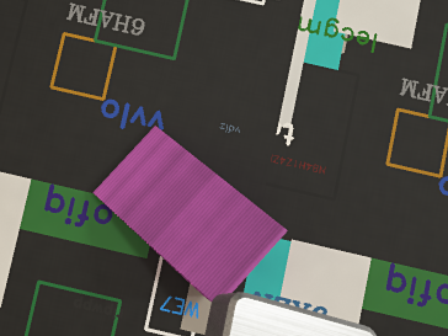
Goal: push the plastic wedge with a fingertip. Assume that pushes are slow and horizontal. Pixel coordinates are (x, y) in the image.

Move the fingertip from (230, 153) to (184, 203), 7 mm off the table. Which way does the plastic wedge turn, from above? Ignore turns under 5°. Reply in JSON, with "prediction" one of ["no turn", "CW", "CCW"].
{"prediction": "CCW"}
